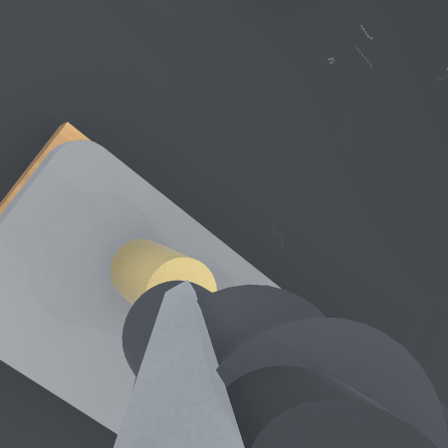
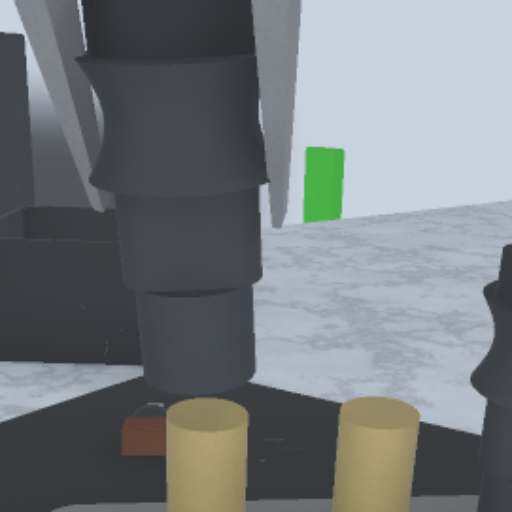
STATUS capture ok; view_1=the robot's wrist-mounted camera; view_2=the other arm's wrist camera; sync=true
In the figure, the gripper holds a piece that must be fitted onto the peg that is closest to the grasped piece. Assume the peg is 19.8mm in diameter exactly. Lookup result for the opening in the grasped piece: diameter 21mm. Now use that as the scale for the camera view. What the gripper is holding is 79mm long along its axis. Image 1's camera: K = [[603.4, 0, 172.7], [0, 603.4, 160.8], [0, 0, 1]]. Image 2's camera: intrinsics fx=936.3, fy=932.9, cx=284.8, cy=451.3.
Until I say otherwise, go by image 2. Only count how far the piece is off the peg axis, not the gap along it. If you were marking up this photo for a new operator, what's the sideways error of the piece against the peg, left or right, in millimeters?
Left, 1.7 mm
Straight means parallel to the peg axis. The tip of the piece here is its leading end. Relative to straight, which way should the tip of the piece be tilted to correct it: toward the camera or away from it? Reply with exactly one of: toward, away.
toward
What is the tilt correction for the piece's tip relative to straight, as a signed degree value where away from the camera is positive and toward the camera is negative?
-1.8°
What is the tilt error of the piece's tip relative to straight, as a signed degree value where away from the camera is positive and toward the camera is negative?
+1.8°
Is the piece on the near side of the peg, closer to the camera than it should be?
Yes
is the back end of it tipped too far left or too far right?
left
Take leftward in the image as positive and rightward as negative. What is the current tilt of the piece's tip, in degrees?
-4.0°
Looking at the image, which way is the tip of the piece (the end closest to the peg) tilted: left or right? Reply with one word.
right
